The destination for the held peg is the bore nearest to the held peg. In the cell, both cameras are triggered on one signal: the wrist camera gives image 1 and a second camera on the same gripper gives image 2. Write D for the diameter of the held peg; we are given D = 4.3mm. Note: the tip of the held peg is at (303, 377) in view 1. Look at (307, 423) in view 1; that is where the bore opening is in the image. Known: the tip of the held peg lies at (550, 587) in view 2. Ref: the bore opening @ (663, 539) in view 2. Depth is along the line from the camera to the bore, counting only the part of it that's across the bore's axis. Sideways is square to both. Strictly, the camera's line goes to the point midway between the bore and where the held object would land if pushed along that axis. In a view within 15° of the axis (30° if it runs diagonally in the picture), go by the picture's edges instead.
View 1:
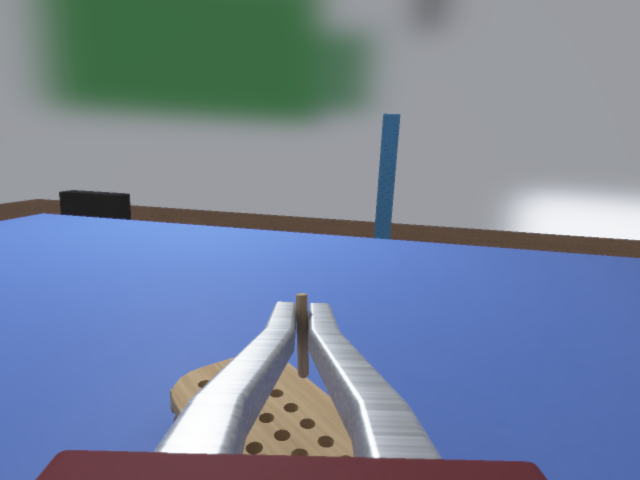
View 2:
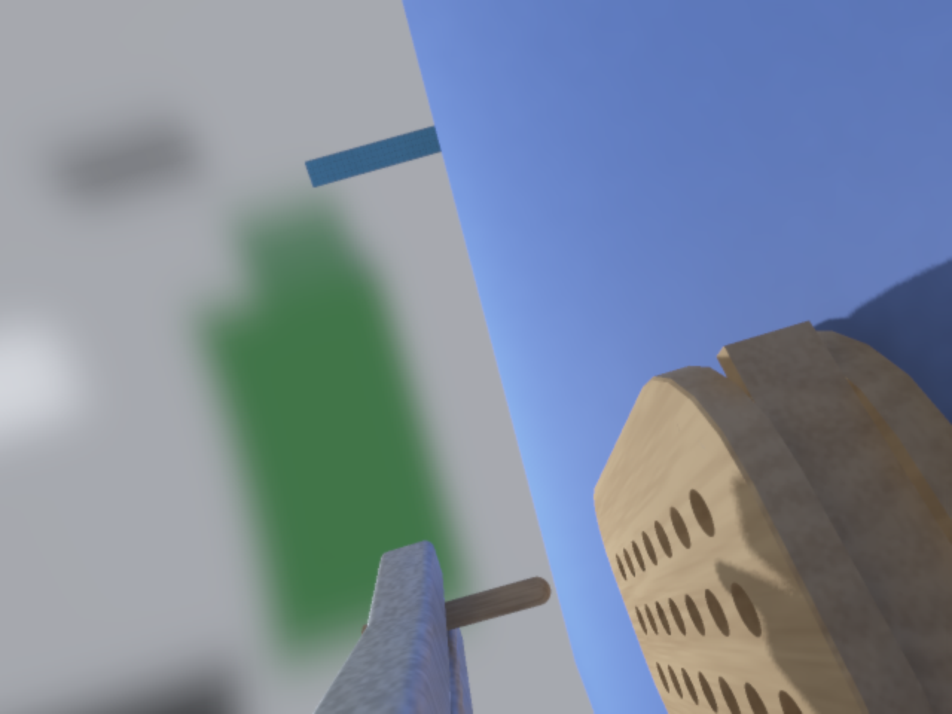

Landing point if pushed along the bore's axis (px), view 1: (301, 423)
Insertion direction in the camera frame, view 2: [0.96, -0.28, 0.03]
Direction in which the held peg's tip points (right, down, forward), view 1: [0.02, 1.00, 0.07]
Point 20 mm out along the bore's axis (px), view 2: (544, 575)
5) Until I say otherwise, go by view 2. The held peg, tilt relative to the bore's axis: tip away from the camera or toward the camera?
Toward
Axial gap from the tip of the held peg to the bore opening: 19.6 mm
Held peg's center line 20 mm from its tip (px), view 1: (302, 325)
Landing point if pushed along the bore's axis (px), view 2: (666, 551)
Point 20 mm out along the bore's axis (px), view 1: (309, 376)
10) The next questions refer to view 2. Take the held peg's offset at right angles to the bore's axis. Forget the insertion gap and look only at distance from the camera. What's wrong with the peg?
Too far from the camera.
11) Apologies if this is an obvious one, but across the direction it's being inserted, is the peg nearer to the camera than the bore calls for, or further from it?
further
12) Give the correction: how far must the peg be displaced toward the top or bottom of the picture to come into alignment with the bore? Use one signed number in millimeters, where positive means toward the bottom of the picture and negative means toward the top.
-1.9 mm
